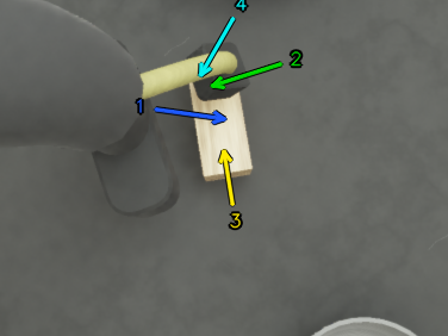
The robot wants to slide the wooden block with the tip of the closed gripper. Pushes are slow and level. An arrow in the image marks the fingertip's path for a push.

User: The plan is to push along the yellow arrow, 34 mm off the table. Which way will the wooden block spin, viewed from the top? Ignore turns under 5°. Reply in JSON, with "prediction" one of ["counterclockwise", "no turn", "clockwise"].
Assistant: {"prediction": "no turn"}

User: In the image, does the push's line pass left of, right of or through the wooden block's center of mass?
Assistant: Through it

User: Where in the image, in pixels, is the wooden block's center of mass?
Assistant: (218, 118)

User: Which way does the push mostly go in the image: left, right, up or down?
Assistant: up

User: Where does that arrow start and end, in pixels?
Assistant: From (232, 204) to (224, 151)
